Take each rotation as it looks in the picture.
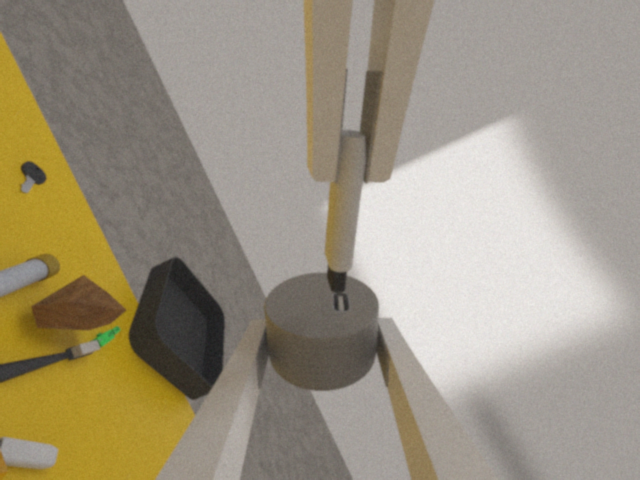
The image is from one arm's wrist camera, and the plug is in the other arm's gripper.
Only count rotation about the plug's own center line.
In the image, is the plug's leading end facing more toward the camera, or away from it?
away
